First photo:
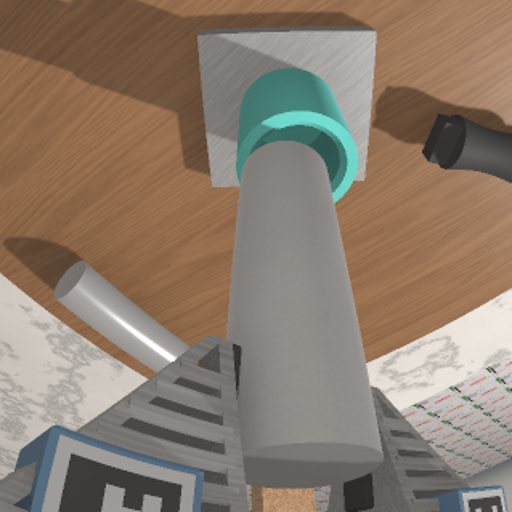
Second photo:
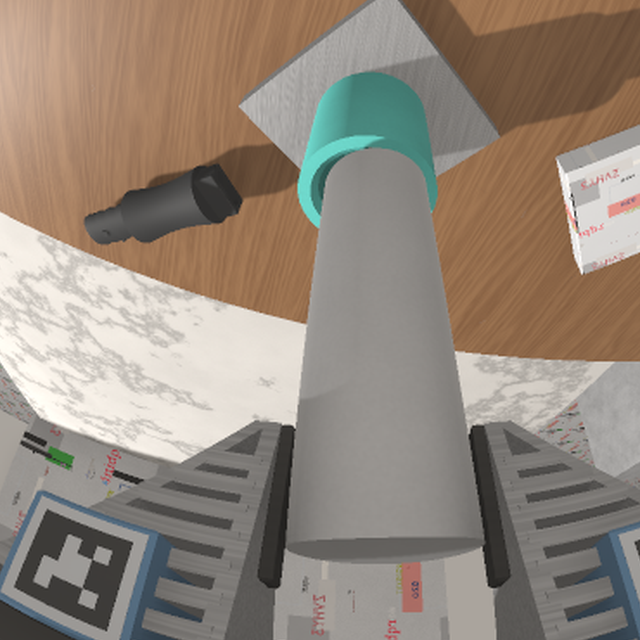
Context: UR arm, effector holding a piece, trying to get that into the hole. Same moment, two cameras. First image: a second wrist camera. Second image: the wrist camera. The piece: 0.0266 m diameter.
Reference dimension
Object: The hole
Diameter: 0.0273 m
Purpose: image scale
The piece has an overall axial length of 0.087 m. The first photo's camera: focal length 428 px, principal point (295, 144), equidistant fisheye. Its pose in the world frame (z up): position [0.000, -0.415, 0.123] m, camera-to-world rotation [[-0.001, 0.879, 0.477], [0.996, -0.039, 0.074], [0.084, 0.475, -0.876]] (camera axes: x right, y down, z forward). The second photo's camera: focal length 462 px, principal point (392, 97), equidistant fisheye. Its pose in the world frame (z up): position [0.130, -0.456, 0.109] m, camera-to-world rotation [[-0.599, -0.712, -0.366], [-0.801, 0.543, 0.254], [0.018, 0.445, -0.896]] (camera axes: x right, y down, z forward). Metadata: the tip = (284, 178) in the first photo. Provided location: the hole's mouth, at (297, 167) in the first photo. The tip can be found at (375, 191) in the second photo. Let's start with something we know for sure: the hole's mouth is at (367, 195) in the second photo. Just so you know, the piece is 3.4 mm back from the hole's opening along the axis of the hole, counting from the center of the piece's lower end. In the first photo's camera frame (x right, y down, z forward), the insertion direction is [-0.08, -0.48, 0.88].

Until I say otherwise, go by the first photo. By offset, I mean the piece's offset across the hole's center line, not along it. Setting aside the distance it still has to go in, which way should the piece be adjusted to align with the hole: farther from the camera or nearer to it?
Nearer

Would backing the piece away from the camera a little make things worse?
Yes

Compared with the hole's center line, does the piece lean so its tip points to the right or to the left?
right

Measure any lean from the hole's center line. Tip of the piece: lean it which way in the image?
Left

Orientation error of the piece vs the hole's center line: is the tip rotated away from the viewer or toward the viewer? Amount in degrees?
0°

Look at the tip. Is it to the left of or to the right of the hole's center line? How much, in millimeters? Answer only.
left, 4.5 mm

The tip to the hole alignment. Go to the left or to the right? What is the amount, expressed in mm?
right, 4.5 mm
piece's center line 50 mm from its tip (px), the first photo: (291, 306)
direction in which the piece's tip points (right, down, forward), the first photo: [-0.05, -0.49, 0.87]
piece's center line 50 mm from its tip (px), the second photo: (379, 353)
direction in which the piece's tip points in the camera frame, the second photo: [-0.04, -0.42, 0.91]
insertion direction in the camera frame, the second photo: [-0.02, -0.44, 0.90]
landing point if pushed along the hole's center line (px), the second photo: (375, 183)
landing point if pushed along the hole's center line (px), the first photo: (283, 172)
